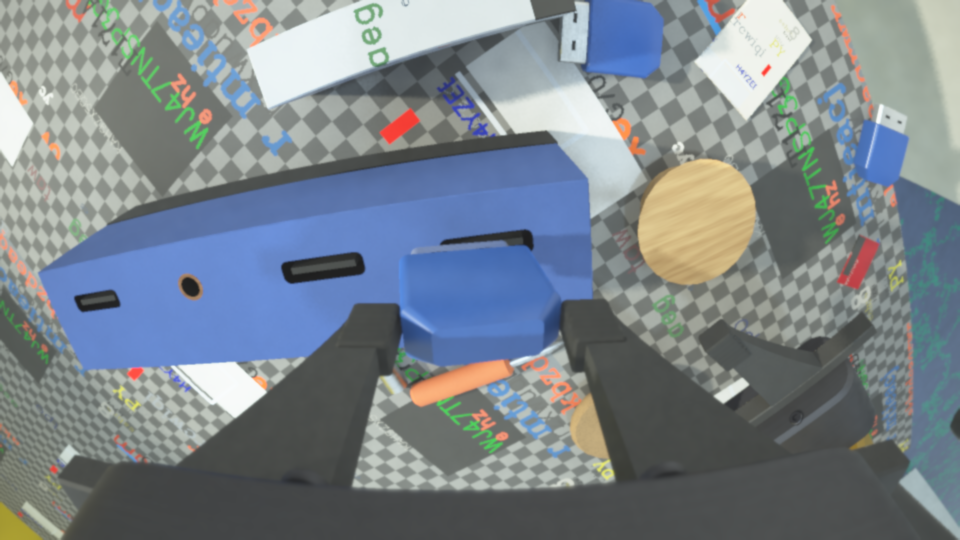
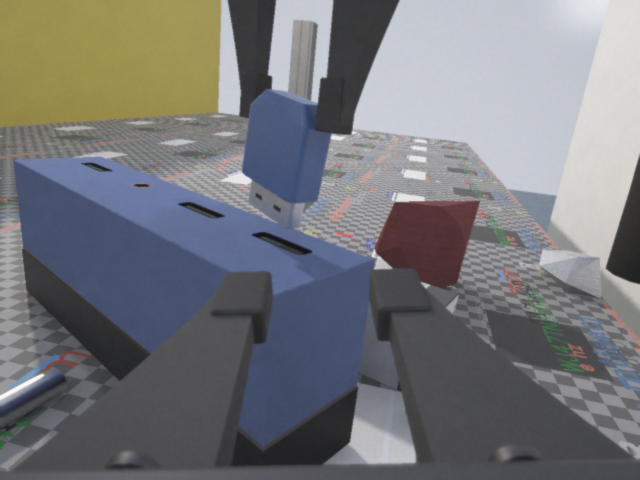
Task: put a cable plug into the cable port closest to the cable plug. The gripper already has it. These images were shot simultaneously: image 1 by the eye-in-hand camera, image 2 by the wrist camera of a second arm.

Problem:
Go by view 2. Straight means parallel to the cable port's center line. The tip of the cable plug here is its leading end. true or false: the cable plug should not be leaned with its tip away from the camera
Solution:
true
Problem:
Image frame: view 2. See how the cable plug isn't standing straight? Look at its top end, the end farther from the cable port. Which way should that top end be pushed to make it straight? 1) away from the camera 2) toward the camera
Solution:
1
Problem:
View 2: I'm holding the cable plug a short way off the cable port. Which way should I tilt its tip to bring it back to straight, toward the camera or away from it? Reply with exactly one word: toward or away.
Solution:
toward
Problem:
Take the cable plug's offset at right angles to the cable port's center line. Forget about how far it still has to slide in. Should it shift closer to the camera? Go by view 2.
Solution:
Yes
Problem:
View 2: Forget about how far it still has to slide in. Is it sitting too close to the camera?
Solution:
No
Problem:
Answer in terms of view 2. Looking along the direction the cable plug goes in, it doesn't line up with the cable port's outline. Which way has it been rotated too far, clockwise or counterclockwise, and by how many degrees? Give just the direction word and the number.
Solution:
clockwise 6
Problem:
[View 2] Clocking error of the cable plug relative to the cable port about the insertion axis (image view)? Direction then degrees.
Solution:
CW 6 deg
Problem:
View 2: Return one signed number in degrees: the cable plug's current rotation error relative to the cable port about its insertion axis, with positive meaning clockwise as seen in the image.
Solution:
6
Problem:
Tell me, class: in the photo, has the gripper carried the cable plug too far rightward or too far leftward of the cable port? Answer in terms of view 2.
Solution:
It has carried it too far leftward.
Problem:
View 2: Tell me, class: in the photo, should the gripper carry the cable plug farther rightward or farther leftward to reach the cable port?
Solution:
It should carry it farther rightward.
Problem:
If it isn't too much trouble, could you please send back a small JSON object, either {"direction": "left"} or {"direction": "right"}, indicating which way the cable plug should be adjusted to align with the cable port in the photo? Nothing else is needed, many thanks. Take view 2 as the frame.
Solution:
{"direction": "right"}
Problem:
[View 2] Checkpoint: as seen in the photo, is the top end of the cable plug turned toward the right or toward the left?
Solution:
right
